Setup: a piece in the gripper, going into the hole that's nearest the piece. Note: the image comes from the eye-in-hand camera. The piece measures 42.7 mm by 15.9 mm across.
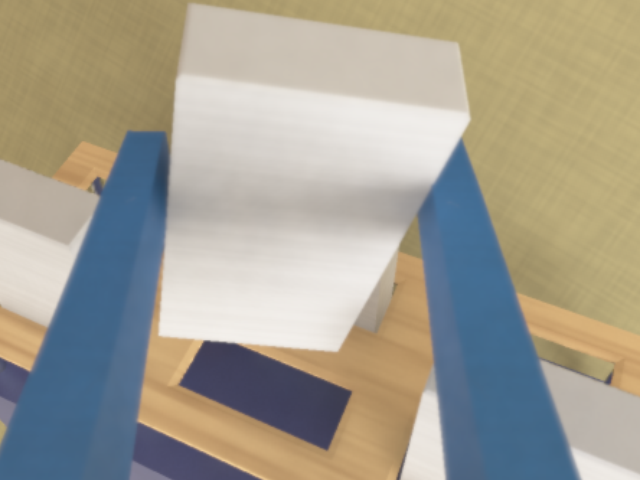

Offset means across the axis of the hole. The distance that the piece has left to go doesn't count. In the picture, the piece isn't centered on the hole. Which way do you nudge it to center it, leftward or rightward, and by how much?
Rightward, 1 mm
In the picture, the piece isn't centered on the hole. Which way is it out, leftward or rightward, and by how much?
Leftward, 1 mm
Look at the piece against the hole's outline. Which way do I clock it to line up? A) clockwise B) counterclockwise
A
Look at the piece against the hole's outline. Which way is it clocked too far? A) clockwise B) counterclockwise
B
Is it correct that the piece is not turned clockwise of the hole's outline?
Yes
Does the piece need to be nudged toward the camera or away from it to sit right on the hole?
Toward it
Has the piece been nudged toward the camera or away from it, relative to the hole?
Away from it
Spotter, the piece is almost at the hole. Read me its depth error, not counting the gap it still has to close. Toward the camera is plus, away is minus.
-5 mm
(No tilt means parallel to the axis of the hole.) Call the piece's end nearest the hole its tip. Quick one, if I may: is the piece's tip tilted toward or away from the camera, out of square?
Away
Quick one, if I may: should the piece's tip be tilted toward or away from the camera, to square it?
Toward
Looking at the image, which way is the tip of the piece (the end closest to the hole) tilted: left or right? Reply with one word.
left
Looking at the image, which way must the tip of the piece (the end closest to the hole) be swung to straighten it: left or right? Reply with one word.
right
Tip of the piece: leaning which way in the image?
Left
